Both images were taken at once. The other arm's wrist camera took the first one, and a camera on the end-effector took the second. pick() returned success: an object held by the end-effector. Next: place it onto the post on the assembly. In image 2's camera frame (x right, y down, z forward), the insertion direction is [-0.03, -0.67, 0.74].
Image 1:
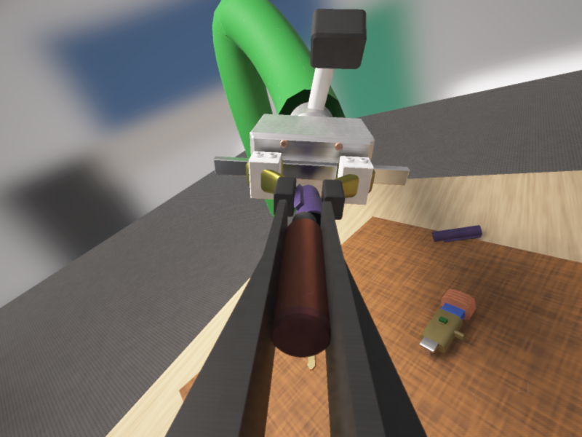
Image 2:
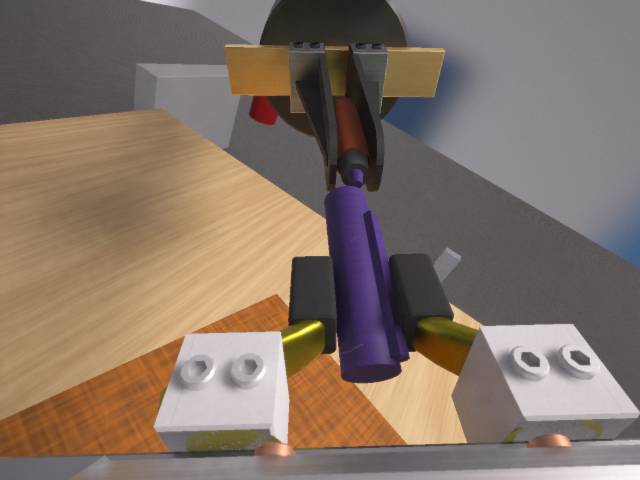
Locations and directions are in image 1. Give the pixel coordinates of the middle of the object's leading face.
x=312, y=225
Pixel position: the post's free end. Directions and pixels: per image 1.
x=304, y=216
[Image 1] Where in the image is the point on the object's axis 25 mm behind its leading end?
x=310, y=209
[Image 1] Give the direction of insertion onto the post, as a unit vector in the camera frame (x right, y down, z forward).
[-0.06, 0.45, -0.89]
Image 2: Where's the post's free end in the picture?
x=357, y=185
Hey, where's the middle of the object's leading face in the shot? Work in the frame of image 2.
x=345, y=200
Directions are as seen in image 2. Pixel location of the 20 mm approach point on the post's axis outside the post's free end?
x=365, y=227
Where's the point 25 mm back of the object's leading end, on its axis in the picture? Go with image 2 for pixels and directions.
x=355, y=266
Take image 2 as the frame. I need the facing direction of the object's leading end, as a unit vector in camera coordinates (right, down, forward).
[-0.06, -0.78, 0.62]
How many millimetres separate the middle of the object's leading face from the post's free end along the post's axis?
1.4 mm
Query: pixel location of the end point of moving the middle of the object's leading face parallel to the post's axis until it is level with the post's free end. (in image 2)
x=344, y=198
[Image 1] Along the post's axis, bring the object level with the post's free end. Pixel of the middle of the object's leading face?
x=312, y=227
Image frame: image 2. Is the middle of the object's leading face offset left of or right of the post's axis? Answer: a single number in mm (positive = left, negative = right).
+4.5
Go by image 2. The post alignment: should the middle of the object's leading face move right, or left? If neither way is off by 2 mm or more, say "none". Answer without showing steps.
Right
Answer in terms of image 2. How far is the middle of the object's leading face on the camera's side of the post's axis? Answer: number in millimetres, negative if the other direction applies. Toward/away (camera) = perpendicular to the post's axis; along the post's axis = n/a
-4.0
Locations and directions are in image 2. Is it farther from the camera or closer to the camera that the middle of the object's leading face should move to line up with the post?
Closer
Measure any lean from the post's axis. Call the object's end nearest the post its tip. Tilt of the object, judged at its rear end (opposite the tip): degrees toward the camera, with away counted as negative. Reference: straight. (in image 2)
-9.4°
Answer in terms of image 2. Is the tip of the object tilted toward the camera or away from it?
toward
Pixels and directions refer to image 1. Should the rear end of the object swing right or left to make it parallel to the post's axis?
Right
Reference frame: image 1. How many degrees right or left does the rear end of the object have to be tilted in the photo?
2.3° right.
